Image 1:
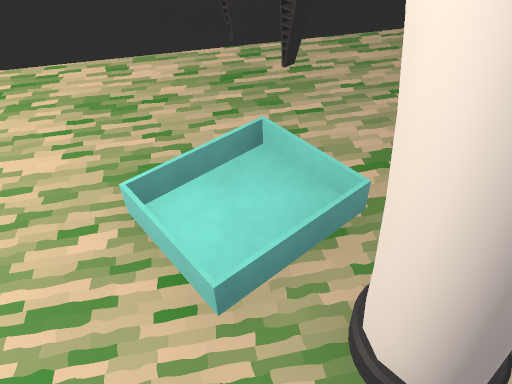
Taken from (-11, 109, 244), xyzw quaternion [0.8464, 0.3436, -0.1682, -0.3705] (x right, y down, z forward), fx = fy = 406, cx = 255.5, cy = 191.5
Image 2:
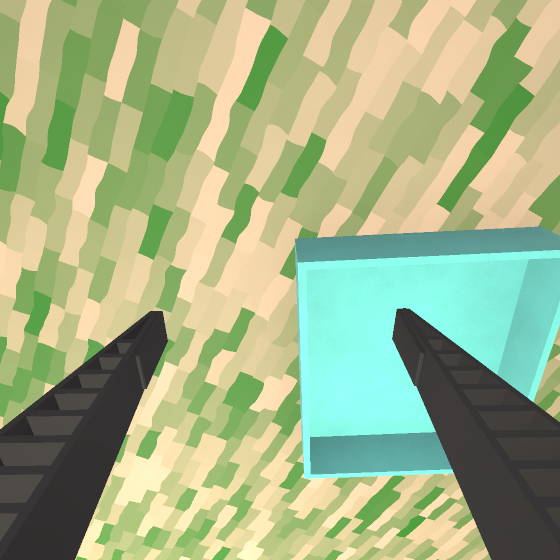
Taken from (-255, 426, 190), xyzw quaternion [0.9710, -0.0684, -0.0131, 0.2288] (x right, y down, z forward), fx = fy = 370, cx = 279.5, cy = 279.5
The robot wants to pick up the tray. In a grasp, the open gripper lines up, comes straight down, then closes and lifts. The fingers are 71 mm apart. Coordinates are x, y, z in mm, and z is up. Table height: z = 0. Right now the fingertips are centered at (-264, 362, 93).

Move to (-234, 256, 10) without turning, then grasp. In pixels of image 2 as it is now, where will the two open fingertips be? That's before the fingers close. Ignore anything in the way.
(293, 386) and (405, 384)

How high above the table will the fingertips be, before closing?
10 mm

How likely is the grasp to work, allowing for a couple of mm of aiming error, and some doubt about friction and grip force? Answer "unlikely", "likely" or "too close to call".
likely

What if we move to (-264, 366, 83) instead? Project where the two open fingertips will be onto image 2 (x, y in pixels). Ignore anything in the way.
(169, 299) and (384, 297)

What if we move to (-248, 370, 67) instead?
(221, 264) and (417, 262)

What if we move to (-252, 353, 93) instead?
(210, 346) and (431, 344)

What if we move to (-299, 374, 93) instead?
(42, 307) and (277, 305)

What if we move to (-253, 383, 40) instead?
(213, 209) and (384, 207)
